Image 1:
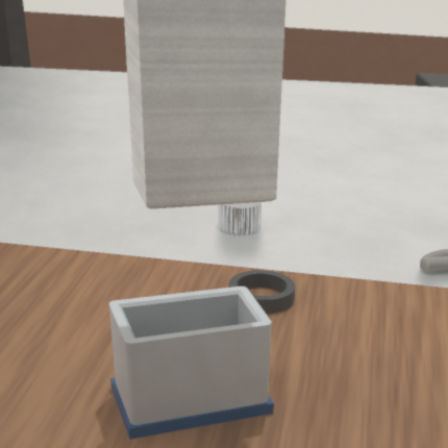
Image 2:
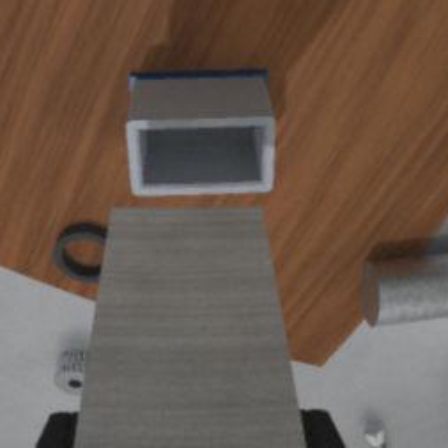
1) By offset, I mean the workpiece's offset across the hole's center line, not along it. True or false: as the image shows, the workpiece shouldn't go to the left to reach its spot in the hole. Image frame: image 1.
False
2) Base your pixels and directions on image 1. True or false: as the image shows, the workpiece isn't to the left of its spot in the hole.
True
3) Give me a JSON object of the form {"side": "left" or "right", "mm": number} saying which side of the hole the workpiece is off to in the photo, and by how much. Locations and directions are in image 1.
{"side": "right", "mm": 5}
